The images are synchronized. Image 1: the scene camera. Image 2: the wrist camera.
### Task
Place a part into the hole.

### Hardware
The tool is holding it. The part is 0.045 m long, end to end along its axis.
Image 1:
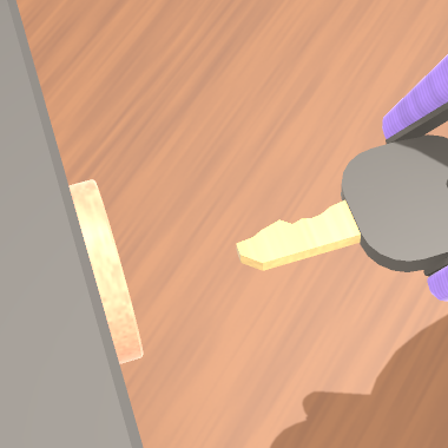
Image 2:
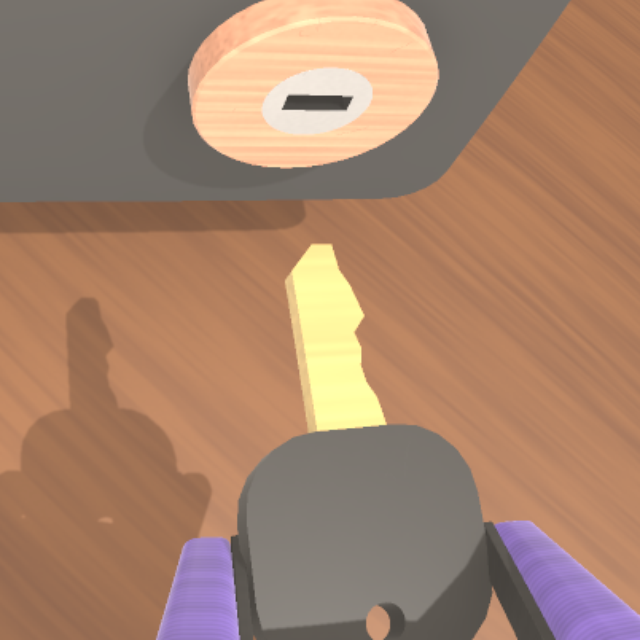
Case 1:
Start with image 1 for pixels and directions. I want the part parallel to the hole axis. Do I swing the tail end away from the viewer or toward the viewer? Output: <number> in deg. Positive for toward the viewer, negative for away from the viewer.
0
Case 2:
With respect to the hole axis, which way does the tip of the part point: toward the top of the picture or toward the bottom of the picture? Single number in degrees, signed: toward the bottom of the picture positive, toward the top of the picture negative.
0
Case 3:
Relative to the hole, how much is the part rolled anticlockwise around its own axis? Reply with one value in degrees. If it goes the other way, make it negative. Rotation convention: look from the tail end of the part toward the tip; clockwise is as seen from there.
-1
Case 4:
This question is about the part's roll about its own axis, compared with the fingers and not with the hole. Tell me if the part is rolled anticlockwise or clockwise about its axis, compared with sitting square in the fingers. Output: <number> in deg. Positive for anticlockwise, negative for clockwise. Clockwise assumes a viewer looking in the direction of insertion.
-10
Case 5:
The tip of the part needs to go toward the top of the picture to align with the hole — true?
yes
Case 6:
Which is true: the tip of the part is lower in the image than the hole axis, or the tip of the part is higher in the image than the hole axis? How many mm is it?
lower, 3.2 mm
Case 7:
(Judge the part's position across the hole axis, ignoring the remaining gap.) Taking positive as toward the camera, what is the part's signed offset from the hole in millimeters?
+1.9 mm
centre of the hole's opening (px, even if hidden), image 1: x=118, y=267
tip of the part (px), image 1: x=238, y=253
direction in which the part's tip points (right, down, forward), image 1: [-0.95, 0.26, -0.19]
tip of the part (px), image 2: x=317, y=249
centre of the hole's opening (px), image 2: x=317, y=102
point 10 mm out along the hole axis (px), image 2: x=333, y=173
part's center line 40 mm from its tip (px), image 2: x=378, y=626
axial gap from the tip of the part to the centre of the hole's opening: 19.7 mm
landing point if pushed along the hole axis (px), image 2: x=288, y=102
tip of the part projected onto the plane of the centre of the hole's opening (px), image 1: x=124, y=286
